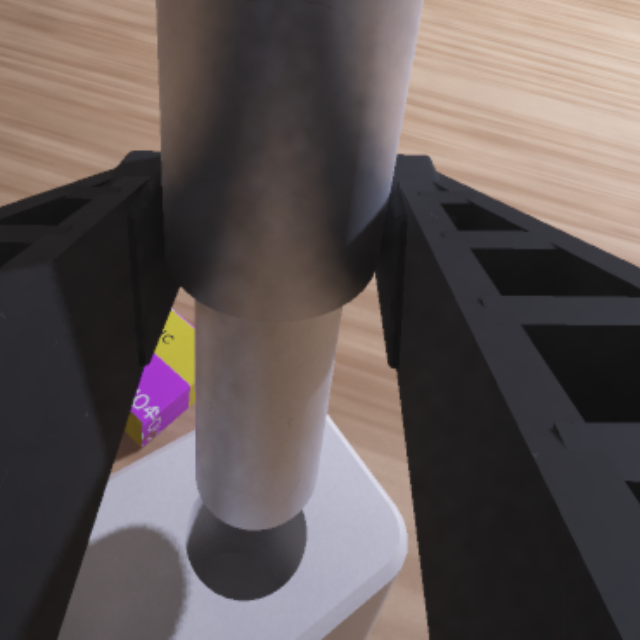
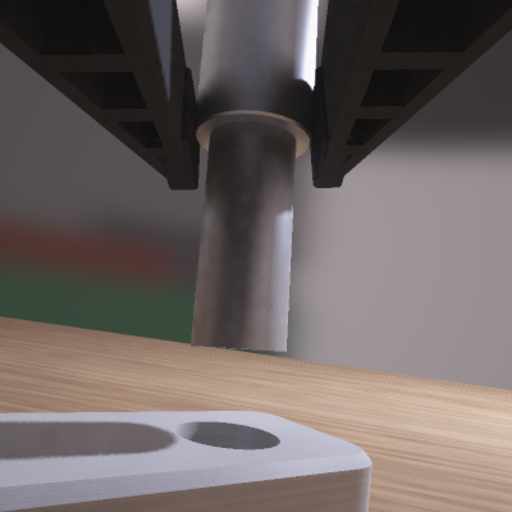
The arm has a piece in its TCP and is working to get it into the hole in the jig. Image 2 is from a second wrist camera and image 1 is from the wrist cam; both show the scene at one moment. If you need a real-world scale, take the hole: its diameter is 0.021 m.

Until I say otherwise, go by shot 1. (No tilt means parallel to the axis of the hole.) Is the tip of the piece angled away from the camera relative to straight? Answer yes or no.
no

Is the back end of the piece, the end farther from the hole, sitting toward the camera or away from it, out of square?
Away from it

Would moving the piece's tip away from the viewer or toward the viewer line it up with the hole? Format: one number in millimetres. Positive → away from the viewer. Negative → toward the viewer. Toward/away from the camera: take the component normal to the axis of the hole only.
-2

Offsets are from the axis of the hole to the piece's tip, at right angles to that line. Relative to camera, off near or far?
Far
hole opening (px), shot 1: (247, 530)
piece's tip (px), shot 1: (257, 466)
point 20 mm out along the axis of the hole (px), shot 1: (259, 467)
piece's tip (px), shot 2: (238, 348)
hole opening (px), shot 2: (227, 434)
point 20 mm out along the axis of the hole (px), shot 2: (241, 332)
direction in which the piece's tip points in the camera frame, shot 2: [-0.06, 0.97, -0.22]
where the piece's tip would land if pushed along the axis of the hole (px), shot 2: (227, 431)
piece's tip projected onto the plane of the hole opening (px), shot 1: (247, 518)
